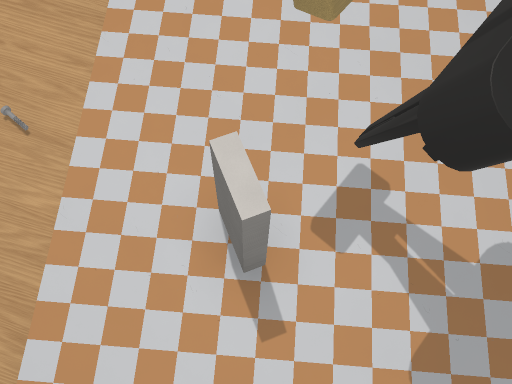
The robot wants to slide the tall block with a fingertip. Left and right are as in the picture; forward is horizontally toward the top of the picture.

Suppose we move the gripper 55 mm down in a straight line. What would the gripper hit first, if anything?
Nothing
